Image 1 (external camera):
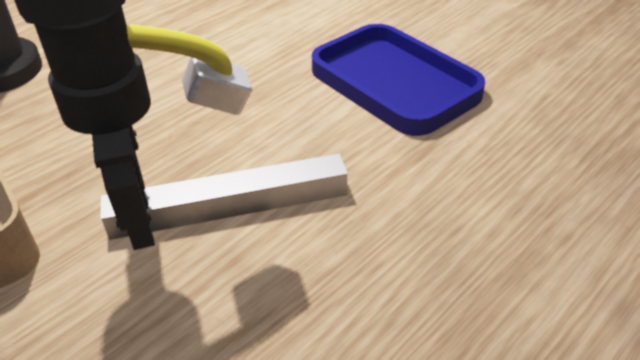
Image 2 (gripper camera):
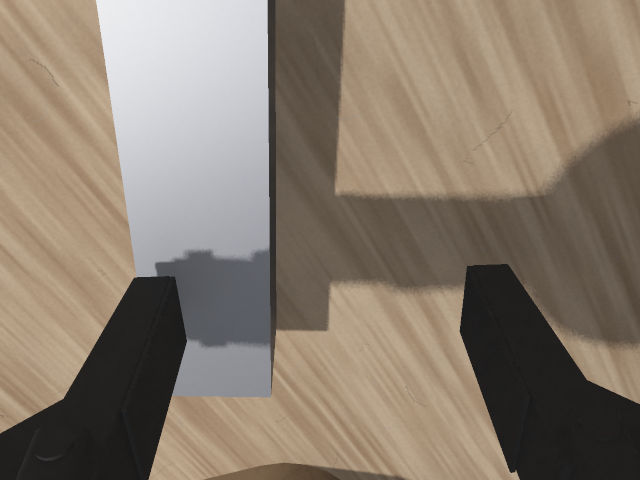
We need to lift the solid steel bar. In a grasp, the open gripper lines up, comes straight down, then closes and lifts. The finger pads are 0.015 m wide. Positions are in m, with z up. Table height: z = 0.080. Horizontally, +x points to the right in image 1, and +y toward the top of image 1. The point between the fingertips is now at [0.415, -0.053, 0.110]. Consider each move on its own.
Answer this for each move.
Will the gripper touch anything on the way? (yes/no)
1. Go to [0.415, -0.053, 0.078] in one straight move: yes
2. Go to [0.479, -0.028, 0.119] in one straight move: no
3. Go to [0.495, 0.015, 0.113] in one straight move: no
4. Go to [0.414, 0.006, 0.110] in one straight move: no
